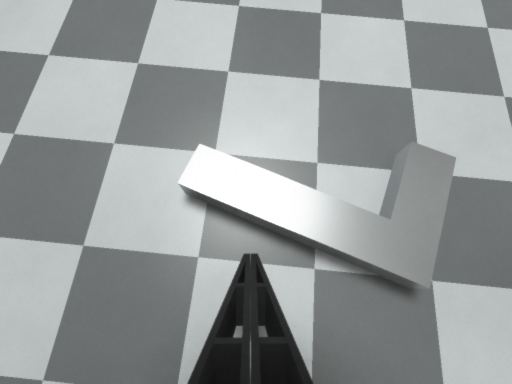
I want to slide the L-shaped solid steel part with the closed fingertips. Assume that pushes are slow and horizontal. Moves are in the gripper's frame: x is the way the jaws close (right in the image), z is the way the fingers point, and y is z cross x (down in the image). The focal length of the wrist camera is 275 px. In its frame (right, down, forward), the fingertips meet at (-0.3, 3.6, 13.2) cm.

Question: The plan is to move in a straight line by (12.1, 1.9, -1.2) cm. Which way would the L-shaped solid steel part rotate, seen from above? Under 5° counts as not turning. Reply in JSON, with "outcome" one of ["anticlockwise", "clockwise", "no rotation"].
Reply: {"outcome": "no rotation"}

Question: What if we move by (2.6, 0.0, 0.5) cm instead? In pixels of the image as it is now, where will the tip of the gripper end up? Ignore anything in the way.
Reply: (303, 262)
